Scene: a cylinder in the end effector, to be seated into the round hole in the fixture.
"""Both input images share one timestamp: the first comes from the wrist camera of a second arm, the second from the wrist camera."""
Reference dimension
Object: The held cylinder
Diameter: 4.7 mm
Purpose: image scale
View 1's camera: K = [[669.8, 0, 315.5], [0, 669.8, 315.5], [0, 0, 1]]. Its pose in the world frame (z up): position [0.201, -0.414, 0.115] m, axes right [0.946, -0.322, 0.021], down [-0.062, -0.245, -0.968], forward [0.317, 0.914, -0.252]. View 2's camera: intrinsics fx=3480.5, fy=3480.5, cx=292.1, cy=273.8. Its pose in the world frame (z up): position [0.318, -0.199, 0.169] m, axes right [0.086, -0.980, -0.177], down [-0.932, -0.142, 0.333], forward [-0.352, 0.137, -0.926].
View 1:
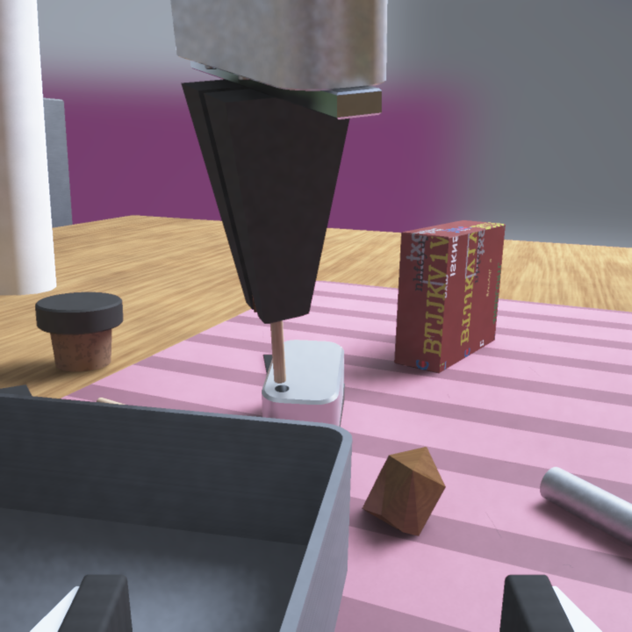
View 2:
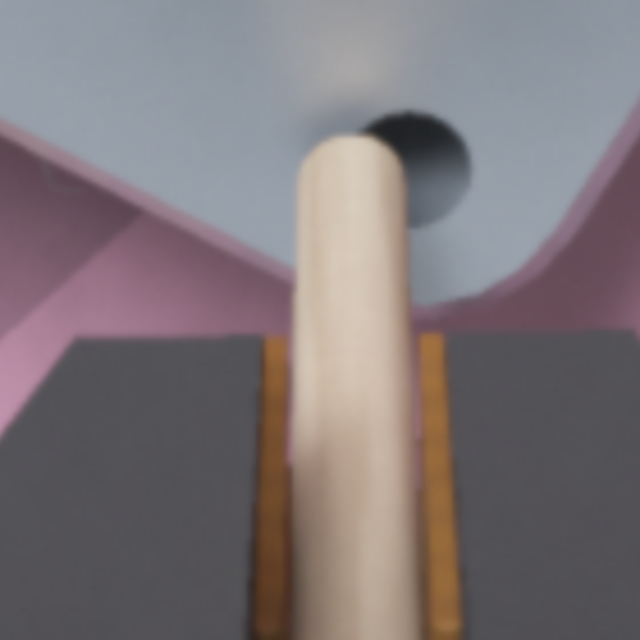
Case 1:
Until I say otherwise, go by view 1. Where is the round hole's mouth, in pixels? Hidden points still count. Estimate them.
[282, 388]
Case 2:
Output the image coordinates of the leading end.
[280, 380]
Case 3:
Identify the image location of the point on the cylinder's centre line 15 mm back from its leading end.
[277, 346]
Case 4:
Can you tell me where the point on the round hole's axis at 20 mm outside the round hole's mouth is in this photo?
[281, 341]
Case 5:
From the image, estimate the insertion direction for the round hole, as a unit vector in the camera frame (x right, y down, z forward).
[0.00, 0.91, 0.41]
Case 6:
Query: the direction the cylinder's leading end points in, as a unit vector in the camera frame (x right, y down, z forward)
[0.03, 0.90, 0.44]
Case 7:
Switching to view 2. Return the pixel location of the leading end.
[351, 185]
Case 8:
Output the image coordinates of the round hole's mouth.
[408, 169]
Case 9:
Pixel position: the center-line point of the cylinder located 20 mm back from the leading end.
[354, 409]
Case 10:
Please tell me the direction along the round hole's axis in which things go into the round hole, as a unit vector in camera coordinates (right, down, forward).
[0.03, -0.42, 0.91]
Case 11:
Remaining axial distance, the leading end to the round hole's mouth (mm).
2.3 mm
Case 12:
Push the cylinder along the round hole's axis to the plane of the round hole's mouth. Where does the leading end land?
[352, 164]
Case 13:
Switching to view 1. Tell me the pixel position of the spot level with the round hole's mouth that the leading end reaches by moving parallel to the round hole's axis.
[280, 385]
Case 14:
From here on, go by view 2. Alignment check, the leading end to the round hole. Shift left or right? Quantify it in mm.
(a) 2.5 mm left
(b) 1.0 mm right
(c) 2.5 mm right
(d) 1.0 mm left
c
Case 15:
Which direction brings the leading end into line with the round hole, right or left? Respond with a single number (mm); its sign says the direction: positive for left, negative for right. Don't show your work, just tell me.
-2.5
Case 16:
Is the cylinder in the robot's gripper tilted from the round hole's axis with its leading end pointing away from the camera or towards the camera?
Towards
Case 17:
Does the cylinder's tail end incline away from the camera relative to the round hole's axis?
Yes
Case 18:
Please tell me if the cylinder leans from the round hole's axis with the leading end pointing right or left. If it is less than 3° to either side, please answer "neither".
neither
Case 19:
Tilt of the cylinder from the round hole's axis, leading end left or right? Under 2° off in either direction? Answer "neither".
neither
